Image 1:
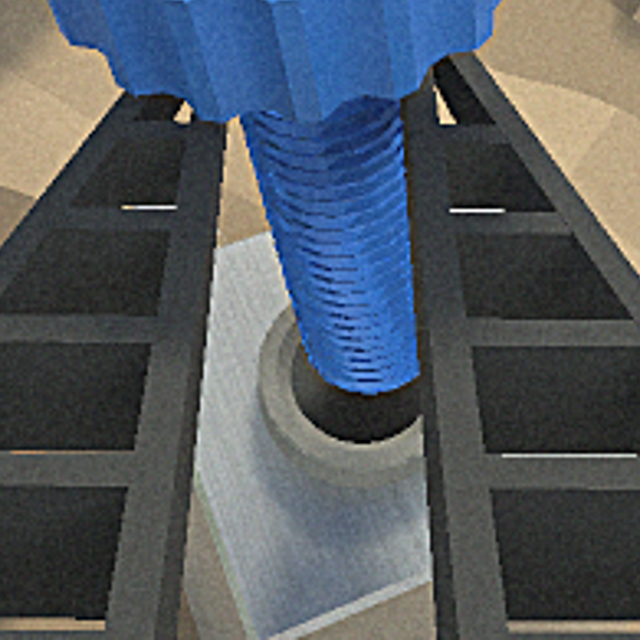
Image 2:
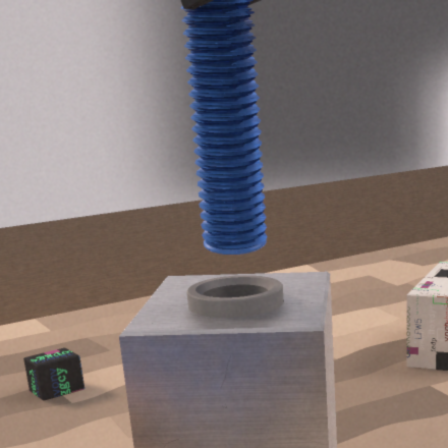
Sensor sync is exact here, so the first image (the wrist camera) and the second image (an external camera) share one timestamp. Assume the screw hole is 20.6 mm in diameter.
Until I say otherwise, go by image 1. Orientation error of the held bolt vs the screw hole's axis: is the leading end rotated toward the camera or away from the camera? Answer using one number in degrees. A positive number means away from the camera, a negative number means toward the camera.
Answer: 5
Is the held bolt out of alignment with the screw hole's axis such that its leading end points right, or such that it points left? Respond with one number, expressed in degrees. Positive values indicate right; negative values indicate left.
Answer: 7
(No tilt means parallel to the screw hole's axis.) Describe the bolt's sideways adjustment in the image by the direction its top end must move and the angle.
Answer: Right, 7°
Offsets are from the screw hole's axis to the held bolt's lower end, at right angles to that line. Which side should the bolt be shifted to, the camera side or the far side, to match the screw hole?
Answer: The far side, 0.7 mm.
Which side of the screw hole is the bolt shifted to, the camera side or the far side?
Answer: The camera side, 0.7 mm.
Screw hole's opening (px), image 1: (361,368)
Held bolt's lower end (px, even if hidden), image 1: (372,326)
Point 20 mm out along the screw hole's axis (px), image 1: (366,296)
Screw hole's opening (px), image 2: (235,286)
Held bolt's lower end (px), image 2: (235,244)
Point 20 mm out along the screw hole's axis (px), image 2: (229,223)
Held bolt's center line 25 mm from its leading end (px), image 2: (229,163)
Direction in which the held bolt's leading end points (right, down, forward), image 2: [0.01, 0.87, 0.50]
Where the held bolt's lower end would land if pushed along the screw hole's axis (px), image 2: (238,286)
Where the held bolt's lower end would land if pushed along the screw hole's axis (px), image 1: (368,373)
